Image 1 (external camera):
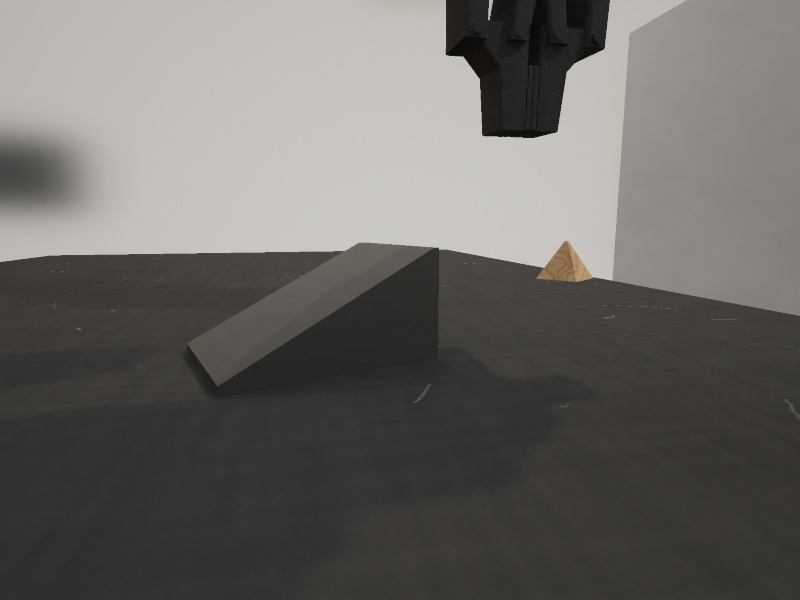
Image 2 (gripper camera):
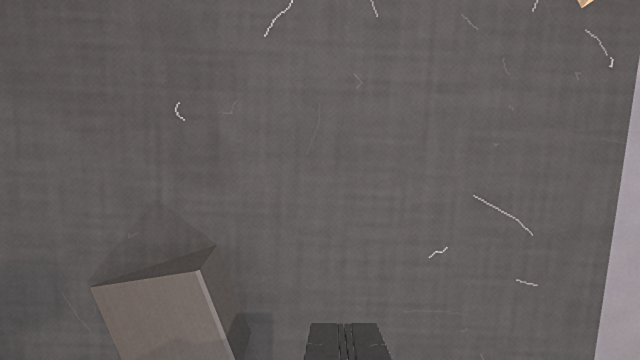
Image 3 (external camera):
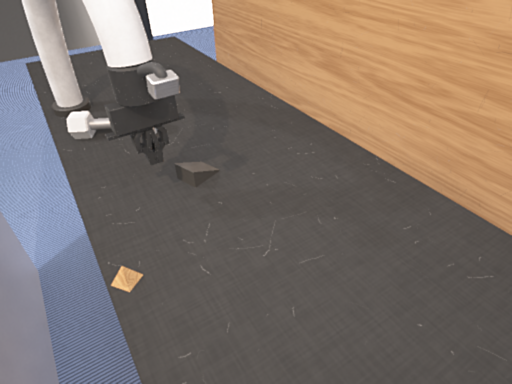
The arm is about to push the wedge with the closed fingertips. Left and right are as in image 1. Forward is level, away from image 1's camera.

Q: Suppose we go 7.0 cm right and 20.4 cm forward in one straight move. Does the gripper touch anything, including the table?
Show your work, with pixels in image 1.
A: Path of the gripper's tip: [518, 134] to [542, 180]
Height above the table: 7.4 cm to 7.4 cm
Nothing is in the way.
Answer: No
